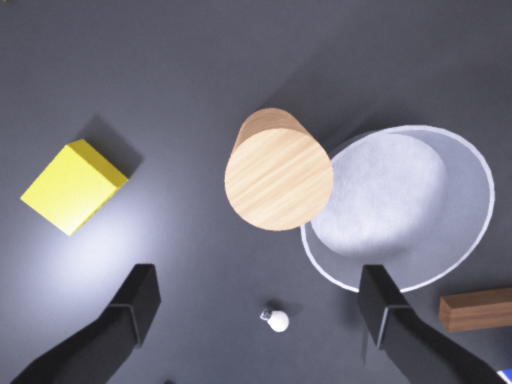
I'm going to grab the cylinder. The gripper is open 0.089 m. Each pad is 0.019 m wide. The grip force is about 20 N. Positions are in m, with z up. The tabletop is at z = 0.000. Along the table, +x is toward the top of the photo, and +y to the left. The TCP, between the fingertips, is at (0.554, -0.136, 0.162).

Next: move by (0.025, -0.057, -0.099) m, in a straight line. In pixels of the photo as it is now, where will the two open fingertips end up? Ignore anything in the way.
(275, 165) and (395, 165)

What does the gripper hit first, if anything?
The cylinder

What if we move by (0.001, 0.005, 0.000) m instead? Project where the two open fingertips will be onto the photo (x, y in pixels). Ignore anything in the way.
(147, 282) and (348, 283)

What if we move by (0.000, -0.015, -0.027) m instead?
(204, 249) and (371, 249)

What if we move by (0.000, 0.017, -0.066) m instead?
(166, 215) and (299, 215)

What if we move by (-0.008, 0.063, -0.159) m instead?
(150, 179) and (240, 179)

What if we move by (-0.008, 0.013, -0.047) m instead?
(164, 241) and (309, 241)

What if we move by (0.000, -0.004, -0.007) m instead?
(172, 273) and (363, 274)

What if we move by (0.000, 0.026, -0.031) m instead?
(130, 245) and (292, 245)

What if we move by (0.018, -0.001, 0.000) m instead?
(156, 248) and (368, 249)
